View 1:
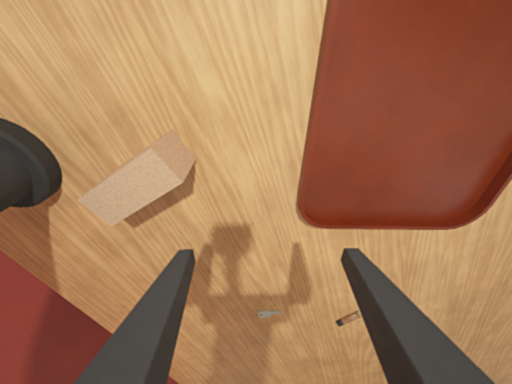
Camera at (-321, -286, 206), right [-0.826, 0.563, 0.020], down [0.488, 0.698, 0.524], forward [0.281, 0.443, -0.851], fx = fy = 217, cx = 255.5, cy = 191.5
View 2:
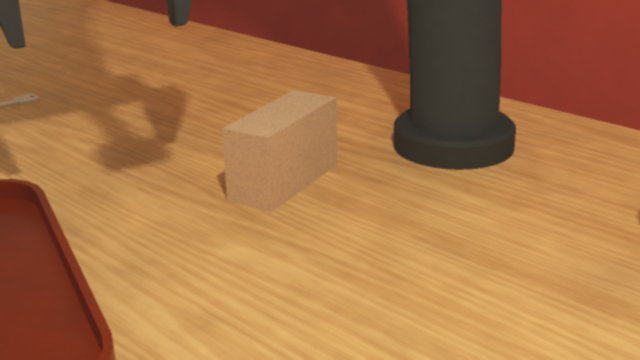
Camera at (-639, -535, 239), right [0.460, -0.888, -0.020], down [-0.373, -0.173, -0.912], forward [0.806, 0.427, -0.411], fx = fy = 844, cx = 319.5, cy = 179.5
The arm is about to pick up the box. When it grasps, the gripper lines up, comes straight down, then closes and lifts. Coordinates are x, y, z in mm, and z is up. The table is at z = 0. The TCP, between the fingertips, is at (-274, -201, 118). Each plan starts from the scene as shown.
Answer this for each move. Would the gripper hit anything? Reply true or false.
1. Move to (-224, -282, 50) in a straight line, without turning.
false
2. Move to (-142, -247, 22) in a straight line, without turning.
true
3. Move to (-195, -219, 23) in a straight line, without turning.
true
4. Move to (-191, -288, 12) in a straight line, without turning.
true
